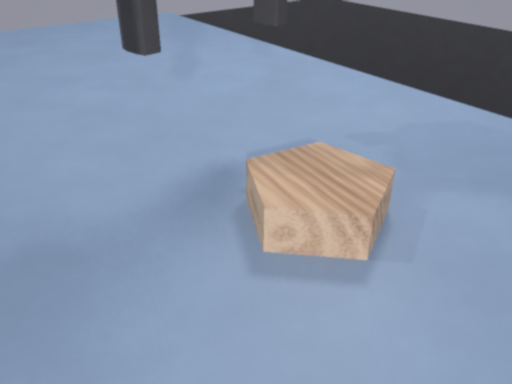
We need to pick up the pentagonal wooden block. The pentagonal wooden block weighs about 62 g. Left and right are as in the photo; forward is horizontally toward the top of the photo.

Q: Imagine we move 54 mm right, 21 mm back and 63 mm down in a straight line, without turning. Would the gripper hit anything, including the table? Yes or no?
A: Yes
